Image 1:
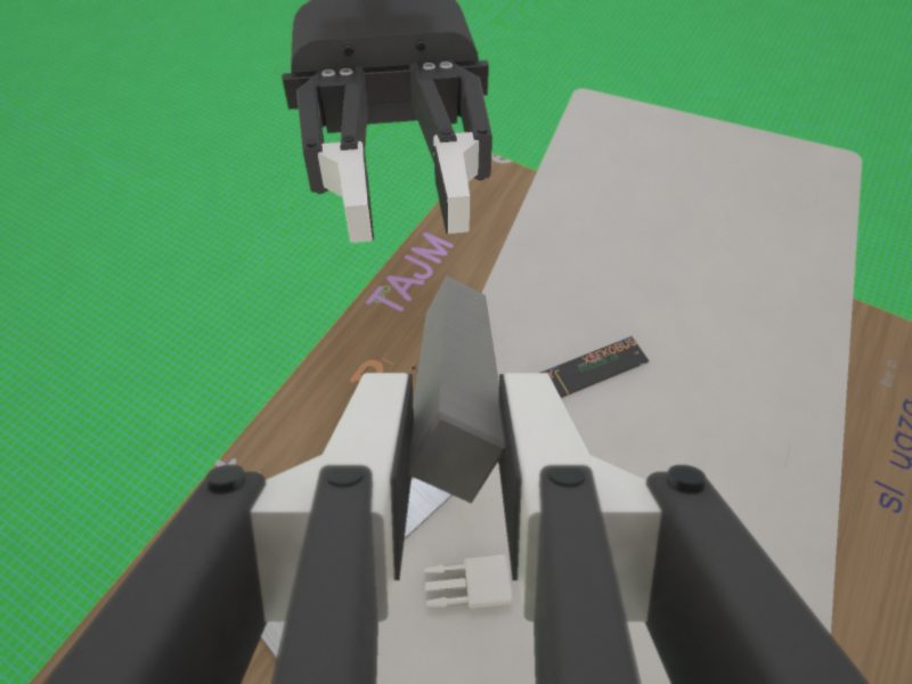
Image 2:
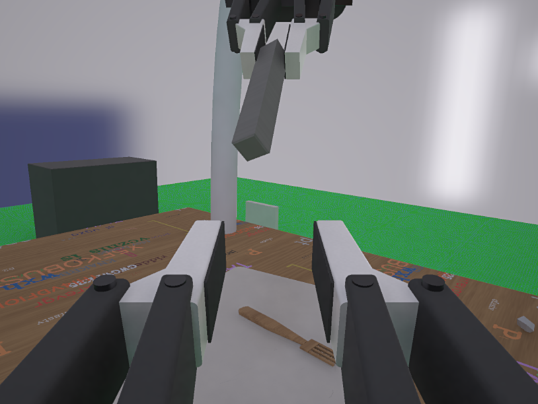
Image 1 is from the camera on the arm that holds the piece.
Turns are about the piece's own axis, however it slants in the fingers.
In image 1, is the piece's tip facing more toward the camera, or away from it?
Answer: Away

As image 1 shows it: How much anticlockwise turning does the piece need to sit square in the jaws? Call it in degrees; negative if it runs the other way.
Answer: 28
